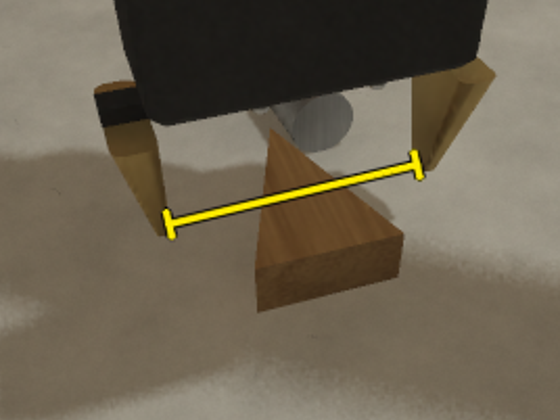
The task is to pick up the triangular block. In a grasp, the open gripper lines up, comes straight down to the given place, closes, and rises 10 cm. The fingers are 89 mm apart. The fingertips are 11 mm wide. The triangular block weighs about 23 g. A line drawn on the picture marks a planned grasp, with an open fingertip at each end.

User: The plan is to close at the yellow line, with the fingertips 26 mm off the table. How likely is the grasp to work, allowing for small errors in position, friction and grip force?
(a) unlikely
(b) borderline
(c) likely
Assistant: a
